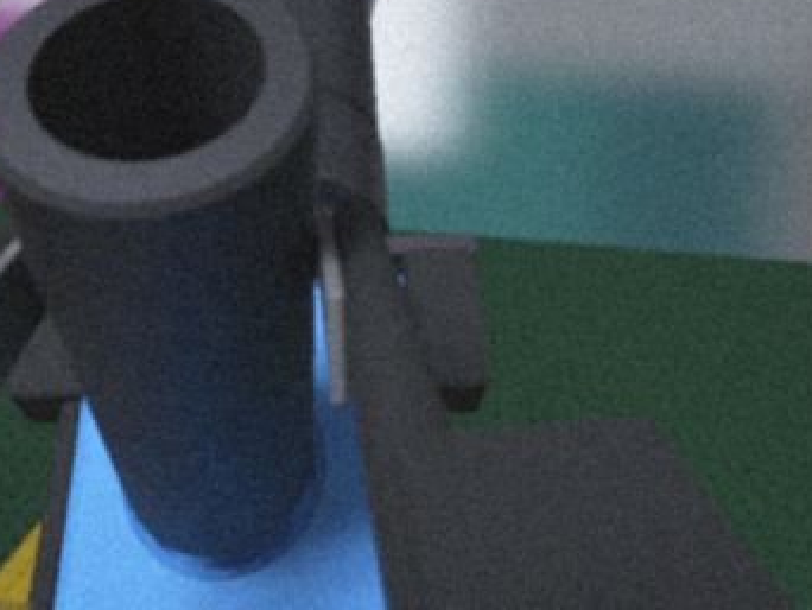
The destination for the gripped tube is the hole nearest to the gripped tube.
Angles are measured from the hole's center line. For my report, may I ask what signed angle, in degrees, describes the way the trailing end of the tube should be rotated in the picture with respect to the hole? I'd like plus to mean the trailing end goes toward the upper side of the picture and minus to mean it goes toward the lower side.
-10°
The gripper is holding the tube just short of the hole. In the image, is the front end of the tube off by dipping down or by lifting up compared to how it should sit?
down
